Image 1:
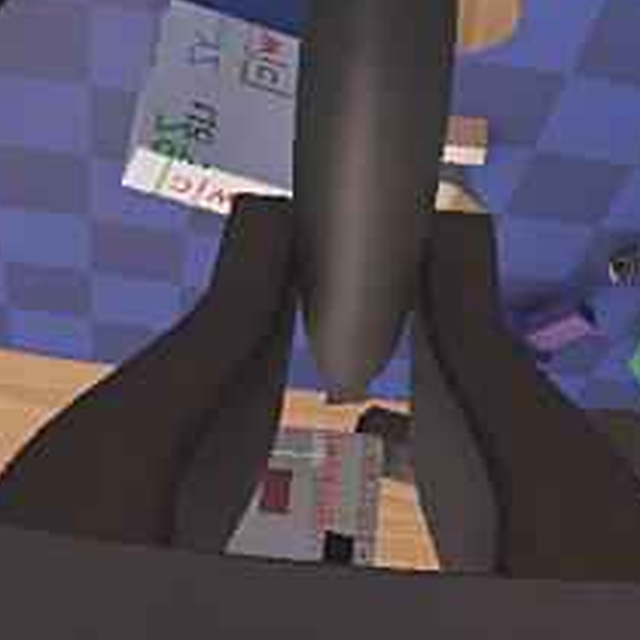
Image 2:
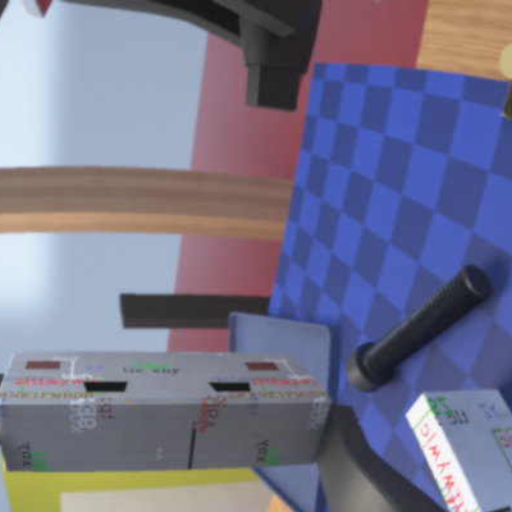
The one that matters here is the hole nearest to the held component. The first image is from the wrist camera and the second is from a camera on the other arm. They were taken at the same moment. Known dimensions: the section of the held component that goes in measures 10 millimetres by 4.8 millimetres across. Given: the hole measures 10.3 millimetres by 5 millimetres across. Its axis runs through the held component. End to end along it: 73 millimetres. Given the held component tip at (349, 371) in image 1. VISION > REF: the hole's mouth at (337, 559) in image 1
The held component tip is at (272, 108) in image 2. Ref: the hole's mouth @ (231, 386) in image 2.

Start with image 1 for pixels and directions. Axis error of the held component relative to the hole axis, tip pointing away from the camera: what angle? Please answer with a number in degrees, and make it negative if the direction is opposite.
1
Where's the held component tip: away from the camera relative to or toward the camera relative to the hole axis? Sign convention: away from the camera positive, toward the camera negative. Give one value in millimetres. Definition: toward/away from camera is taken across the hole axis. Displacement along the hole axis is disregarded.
1.7
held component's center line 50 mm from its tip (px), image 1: (375, 76)
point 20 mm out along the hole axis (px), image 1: (339, 515)
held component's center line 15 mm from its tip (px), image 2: (278, 38)
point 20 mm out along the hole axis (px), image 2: (242, 303)
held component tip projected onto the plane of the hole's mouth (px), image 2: (238, 387)
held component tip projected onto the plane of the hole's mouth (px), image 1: (340, 549)
